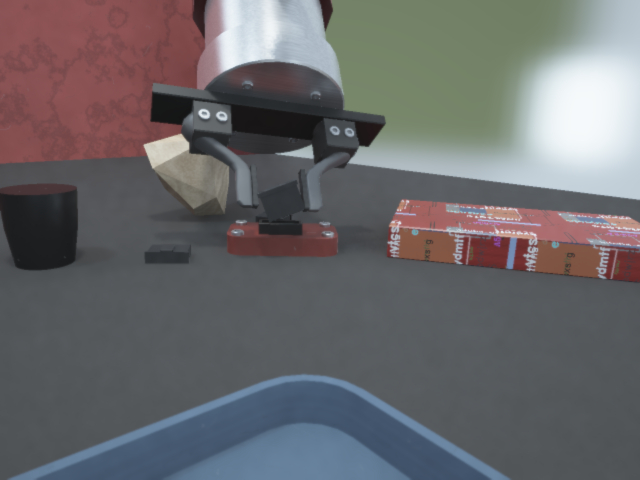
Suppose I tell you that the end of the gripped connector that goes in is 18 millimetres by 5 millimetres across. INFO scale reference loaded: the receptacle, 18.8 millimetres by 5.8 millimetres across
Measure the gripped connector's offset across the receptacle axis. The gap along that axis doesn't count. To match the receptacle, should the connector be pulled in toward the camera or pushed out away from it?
Pushed out
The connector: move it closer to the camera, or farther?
Farther
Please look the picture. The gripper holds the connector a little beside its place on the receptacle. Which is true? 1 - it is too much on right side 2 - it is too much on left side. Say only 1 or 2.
1
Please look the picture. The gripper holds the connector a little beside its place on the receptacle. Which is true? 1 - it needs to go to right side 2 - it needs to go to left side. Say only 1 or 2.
2
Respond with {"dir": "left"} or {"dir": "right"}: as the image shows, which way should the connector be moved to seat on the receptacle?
{"dir": "left"}
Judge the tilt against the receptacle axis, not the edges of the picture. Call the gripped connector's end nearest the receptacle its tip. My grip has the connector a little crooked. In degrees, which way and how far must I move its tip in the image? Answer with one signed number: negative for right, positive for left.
21°
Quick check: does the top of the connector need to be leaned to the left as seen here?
No.
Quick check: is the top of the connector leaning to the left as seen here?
Yes.
